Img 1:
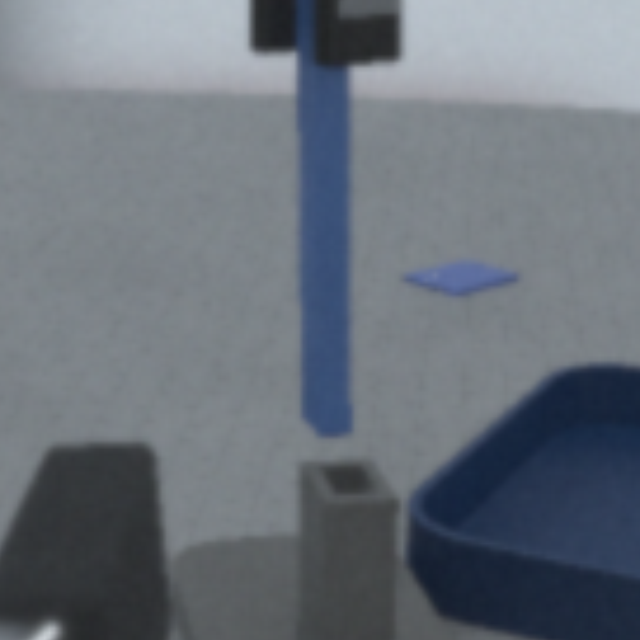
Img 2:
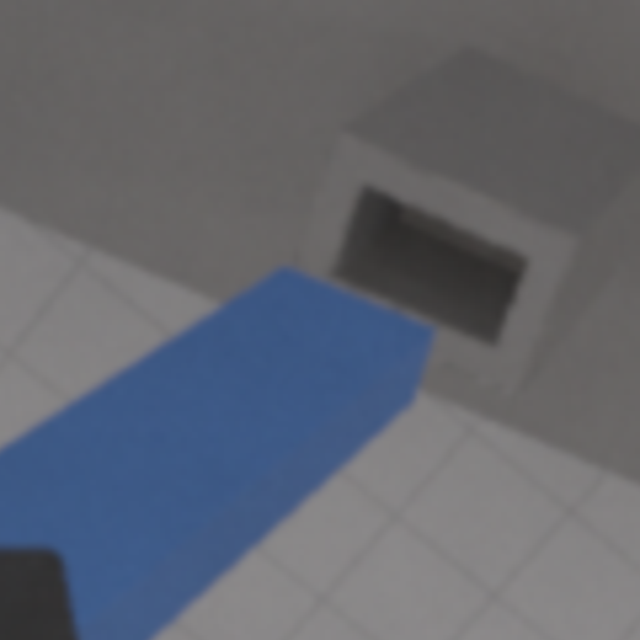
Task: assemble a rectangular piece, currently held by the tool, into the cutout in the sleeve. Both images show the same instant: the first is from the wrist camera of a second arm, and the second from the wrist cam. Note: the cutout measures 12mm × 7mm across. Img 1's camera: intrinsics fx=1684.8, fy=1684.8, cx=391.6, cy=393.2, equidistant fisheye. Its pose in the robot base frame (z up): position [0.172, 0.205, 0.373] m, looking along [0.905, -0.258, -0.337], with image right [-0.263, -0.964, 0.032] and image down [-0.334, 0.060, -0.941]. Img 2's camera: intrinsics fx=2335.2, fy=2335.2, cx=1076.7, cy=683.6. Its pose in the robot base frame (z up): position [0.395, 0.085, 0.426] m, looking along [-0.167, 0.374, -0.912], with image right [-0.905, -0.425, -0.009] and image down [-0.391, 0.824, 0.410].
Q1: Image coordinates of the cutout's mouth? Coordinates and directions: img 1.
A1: (348, 478)
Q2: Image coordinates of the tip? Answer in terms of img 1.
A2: (326, 428)
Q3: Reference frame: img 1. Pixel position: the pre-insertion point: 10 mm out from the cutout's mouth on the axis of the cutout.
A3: (349, 422)
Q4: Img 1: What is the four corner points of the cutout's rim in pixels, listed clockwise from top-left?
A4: (319, 466), (360, 463), (378, 491), (336, 494)
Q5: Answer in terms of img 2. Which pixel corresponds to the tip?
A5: (352, 333)
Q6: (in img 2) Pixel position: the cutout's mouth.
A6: (429, 268)
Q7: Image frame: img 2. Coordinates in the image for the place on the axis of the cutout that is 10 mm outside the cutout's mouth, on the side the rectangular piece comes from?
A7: (389, 306)
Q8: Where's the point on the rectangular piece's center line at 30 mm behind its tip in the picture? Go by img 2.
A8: (161, 479)
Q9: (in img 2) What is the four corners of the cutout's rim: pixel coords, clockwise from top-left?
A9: (361, 185), (528, 259), (494, 349), (330, 277)
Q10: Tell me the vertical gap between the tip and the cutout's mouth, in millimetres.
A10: 8.5 mm
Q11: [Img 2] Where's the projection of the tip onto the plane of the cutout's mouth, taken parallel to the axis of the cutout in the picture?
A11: (387, 299)
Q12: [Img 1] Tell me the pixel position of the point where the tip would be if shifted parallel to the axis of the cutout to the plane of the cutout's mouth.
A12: (325, 475)
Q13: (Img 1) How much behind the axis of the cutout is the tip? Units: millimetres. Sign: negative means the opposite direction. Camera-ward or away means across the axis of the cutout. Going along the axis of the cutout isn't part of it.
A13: 1.0
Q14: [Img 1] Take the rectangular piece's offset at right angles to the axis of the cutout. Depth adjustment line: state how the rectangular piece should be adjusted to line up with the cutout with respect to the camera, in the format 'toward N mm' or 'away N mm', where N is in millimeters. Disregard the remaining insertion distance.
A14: toward 1.0 mm
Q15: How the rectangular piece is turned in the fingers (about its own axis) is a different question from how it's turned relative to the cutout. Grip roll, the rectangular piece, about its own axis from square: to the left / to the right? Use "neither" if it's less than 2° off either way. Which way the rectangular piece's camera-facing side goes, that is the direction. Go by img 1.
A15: Left
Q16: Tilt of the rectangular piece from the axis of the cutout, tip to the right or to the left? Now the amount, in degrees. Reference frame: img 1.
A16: Right, 2°
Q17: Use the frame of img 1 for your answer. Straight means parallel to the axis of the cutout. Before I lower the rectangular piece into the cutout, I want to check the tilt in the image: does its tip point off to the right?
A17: Yes
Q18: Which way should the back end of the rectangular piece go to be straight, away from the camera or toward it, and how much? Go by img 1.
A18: Toward the camera, 3 degrees.
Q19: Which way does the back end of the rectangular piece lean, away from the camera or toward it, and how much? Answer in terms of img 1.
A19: Away from the camera, 3 degrees.
